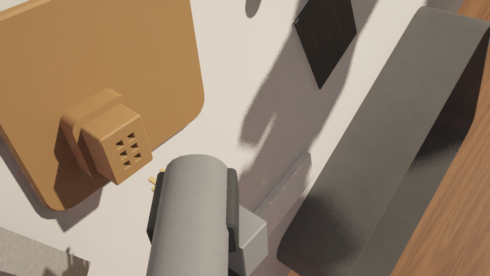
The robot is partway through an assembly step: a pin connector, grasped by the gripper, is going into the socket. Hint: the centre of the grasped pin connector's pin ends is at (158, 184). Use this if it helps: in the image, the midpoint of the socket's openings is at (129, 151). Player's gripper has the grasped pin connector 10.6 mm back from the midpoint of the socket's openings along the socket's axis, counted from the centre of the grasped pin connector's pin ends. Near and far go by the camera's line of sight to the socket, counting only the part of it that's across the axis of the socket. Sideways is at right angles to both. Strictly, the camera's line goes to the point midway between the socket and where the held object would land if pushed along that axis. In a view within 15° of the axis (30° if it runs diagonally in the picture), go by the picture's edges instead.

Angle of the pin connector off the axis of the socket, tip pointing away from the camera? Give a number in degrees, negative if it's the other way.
0.4
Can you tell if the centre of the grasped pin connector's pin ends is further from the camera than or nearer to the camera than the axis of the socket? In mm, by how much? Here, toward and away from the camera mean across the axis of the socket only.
4.0 mm further
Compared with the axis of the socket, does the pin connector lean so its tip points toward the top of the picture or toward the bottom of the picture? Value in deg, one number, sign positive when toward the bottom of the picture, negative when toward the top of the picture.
0.2
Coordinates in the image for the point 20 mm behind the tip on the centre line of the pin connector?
(217, 224)
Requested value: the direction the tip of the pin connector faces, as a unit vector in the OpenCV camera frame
[-0.76, -0.39, 0.52]
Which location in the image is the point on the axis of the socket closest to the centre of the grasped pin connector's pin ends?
(156, 169)
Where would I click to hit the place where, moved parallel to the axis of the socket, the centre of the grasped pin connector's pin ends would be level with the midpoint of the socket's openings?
(131, 165)
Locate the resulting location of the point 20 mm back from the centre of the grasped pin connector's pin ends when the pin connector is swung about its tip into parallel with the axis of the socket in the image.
(217, 225)
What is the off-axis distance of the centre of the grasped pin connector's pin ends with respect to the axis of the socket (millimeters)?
4.8
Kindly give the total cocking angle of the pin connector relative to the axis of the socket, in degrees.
0.4
